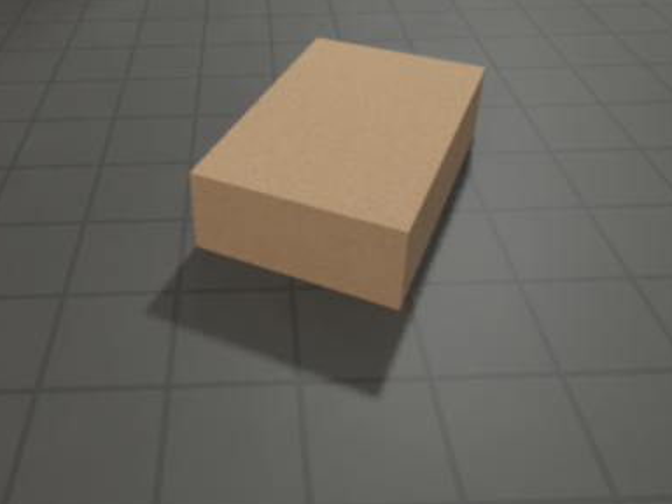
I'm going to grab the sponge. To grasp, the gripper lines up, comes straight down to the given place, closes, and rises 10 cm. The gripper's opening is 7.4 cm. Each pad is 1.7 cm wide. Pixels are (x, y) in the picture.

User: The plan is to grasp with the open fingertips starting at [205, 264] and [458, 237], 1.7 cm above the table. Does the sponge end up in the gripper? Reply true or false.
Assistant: false
